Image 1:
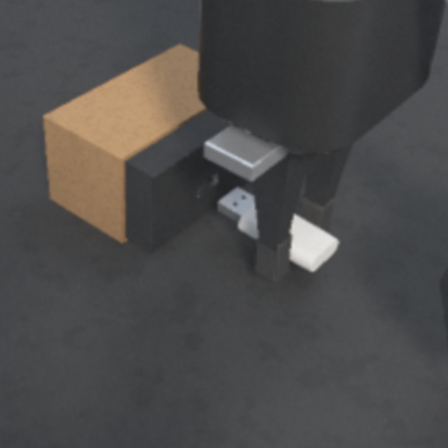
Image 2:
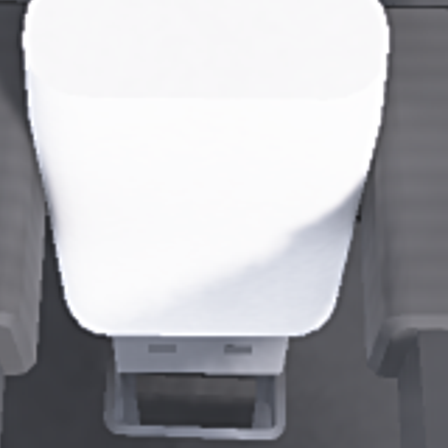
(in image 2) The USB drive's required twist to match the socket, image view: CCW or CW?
CW

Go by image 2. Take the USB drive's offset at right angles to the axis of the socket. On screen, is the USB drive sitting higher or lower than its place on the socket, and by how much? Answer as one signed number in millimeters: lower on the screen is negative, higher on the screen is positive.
+1.2 mm

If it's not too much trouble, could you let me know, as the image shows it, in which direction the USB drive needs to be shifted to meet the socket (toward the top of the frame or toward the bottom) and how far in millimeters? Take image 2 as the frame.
Toward the bottom of the frame, 1.2 mm

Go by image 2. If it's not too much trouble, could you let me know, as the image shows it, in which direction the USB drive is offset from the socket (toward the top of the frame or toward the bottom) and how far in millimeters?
Toward the top of the frame, 1.2 mm

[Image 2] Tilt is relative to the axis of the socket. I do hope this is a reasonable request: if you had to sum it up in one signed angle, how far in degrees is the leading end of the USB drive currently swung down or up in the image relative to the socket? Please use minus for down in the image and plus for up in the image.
-2.3°

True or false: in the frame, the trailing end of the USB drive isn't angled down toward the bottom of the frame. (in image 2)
True

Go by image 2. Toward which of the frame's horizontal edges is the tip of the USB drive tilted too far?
Toward the bottom edge
